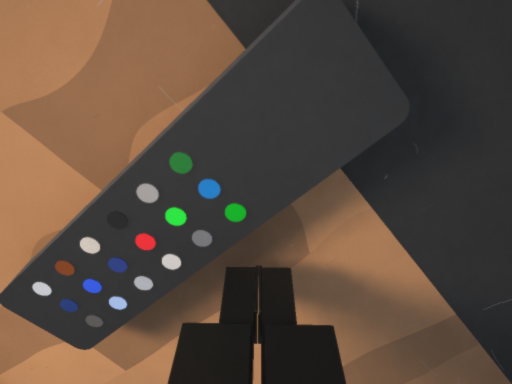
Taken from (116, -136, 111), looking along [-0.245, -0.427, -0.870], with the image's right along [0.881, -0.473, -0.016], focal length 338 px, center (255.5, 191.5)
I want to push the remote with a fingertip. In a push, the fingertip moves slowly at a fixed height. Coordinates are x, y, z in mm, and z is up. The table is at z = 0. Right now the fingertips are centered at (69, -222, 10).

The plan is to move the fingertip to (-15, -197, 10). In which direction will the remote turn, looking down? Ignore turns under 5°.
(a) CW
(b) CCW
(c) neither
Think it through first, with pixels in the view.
The push goes from (258, 281) to (59, 309).
In the view, it goes mostly left.
The center of mass is at (173, 209).
The push's line passes below the center of mass.
Pushing left, below the center of mass, turns it clockwise.
Answer: a
